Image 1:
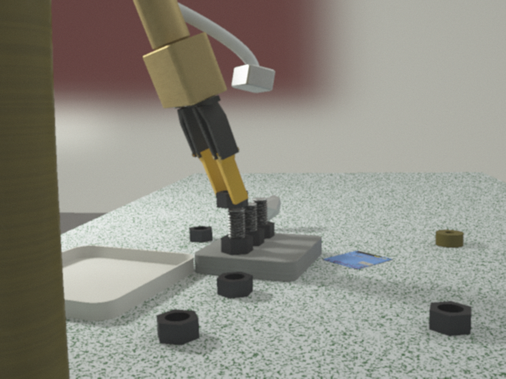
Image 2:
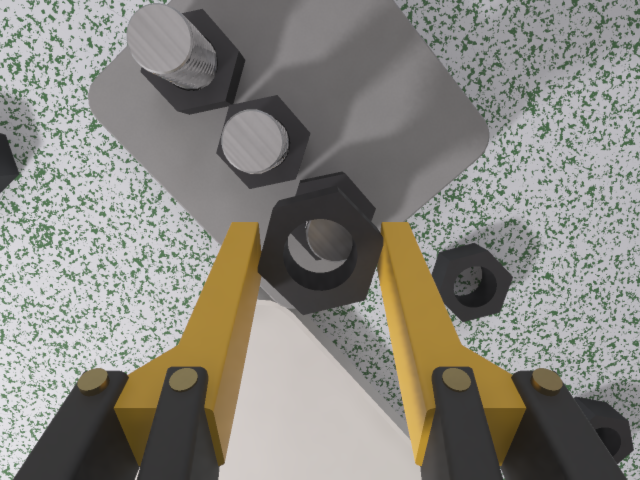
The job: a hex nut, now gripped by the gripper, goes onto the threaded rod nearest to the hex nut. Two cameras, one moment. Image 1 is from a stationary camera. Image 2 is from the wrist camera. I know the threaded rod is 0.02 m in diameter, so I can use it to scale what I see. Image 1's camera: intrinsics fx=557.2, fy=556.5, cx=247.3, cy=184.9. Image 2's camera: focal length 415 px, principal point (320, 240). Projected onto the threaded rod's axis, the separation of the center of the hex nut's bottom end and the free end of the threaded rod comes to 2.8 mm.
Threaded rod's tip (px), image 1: (236, 209)
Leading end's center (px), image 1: (232, 206)
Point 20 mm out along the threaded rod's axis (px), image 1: (235, 191)
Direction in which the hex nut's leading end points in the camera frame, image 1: [0.05, 0.99, 0.12]
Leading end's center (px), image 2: (320, 241)
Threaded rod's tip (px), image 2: (335, 234)
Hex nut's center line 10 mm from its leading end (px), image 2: (320, 249)
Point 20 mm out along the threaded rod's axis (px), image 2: (340, 248)
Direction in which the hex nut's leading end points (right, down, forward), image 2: [0.00, -0.23, 0.97]
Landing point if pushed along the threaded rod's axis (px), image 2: (319, 239)
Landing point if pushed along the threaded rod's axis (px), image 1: (232, 208)
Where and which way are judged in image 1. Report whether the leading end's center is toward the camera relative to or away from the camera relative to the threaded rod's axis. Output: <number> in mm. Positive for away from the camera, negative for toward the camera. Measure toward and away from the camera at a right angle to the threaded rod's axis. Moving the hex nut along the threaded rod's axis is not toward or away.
3.9
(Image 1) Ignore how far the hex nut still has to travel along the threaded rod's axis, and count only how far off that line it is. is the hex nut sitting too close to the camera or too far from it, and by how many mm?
too far from the camera, 3.9 mm
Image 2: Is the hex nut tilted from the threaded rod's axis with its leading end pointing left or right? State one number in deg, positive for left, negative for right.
-1.7
